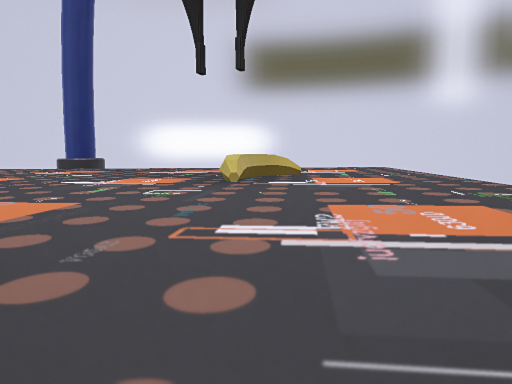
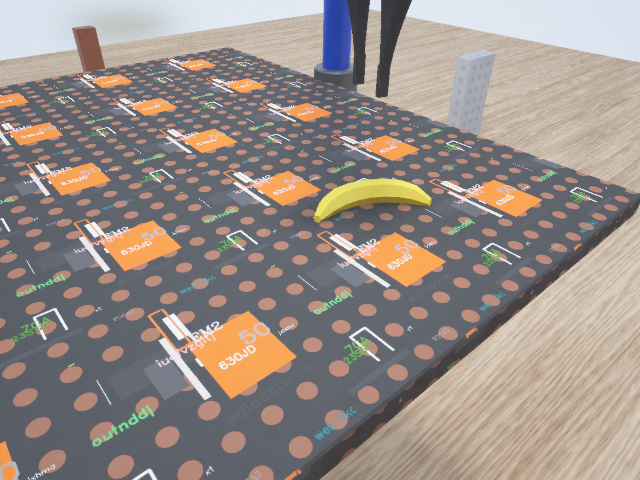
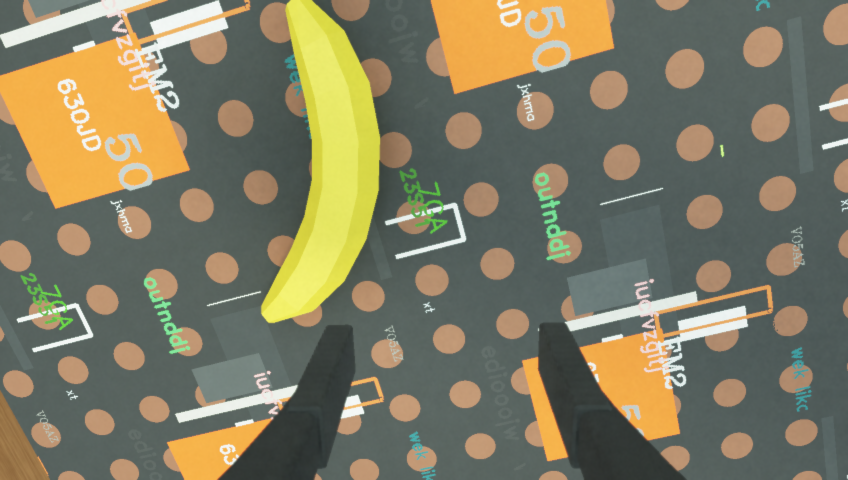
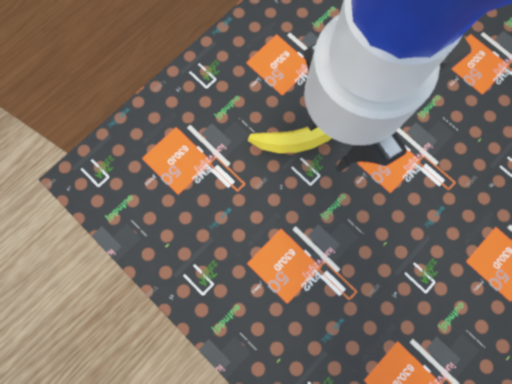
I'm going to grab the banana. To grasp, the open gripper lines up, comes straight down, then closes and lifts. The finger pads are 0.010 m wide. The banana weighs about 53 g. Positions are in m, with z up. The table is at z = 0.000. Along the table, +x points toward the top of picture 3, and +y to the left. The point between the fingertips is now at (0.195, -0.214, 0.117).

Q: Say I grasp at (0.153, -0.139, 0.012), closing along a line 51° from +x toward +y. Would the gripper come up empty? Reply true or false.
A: true
